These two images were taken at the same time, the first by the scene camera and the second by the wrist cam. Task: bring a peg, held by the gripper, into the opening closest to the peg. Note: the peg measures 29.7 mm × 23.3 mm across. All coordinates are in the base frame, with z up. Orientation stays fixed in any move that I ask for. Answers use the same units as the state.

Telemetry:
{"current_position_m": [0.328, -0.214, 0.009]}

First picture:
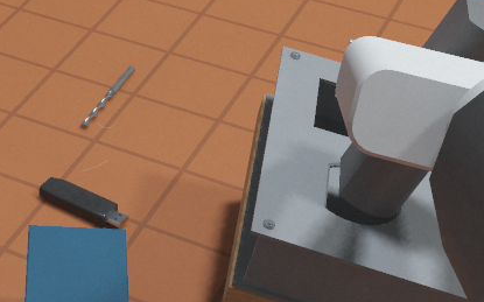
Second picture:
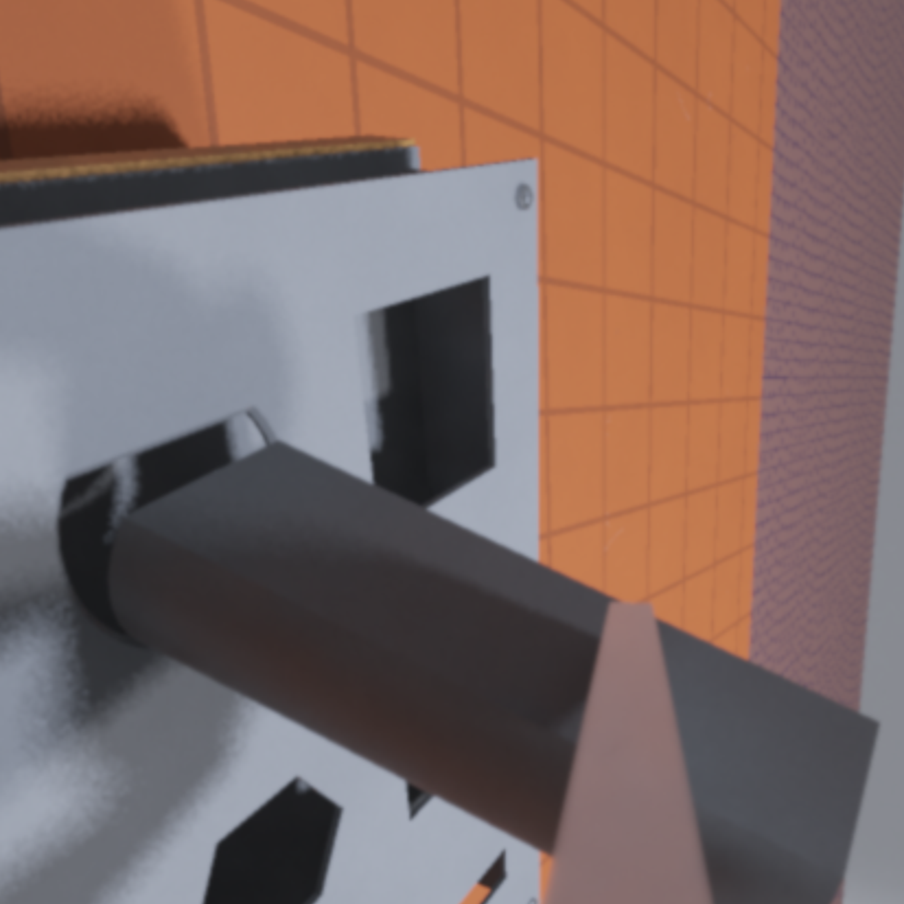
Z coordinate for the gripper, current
0.009 m
